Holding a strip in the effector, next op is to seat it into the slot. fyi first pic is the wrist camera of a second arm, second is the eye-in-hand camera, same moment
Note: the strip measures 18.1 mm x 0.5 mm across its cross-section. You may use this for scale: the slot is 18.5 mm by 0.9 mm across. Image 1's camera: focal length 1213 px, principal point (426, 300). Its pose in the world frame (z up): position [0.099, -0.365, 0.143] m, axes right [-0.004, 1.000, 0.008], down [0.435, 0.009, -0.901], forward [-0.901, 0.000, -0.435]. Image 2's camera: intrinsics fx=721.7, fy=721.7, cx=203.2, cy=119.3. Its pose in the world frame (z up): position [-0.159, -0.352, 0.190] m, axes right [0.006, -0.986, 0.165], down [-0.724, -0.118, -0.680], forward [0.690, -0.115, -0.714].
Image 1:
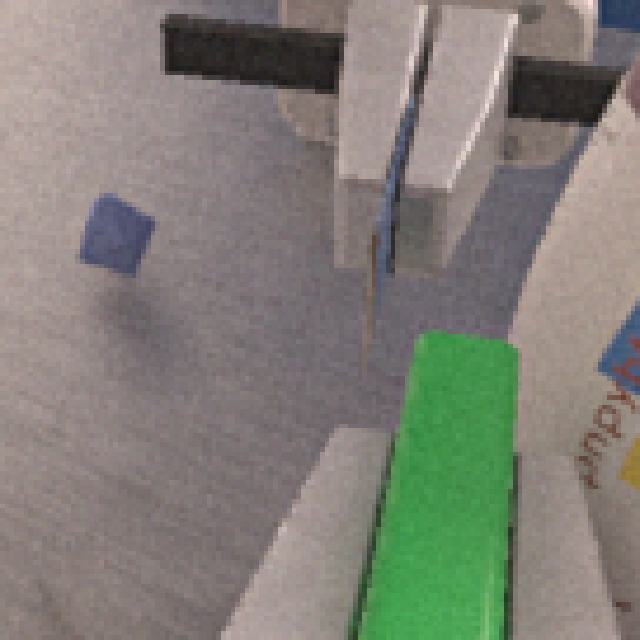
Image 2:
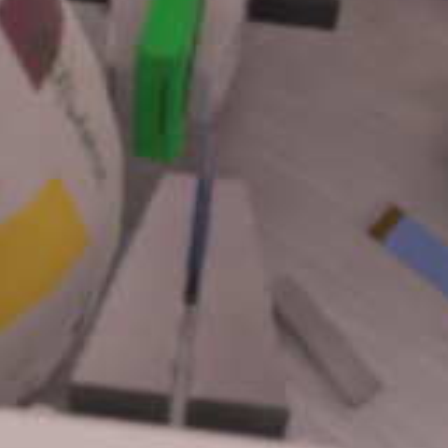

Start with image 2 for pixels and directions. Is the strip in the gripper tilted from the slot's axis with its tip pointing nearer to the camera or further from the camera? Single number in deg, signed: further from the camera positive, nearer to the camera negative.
0
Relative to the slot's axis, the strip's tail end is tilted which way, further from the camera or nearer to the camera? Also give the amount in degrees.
0°
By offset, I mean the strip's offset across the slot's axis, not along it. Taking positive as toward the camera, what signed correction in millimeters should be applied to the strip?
-7.5 mm
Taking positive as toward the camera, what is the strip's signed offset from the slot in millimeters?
+7.5 mm
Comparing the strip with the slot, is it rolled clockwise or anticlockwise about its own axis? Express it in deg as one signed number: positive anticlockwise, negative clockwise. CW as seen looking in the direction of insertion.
-1
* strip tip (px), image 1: (363, 325)
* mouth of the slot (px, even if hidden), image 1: (447, 437)
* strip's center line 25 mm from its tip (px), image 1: (388, 228)
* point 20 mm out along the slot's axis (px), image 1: (460, 343)
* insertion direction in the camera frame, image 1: [-0.11, 0.56, -0.82]
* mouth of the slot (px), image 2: (162, 109)
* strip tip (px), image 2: (211, 122)
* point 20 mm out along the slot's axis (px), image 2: (151, 160)
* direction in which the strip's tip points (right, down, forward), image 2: [0.08, -0.60, 0.80]
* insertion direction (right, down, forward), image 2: [0.08, -0.60, 0.80]
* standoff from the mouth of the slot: 12.0 mm
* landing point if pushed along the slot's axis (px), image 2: (215, 93)
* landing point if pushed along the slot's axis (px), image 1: (349, 382)
